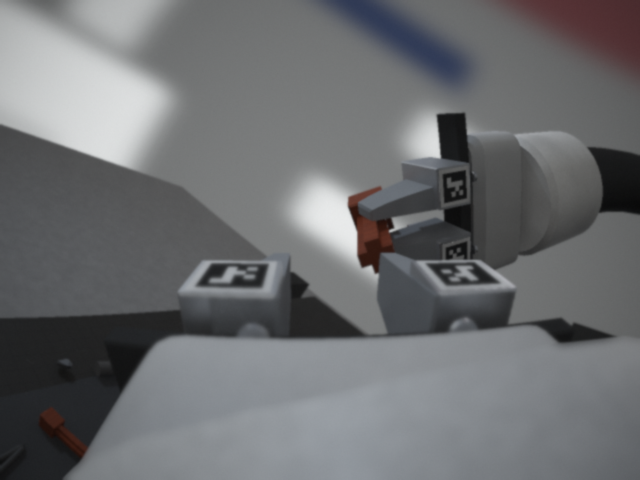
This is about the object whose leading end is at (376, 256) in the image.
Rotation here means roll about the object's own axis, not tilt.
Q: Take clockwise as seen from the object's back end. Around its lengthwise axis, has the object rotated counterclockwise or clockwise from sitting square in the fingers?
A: clockwise
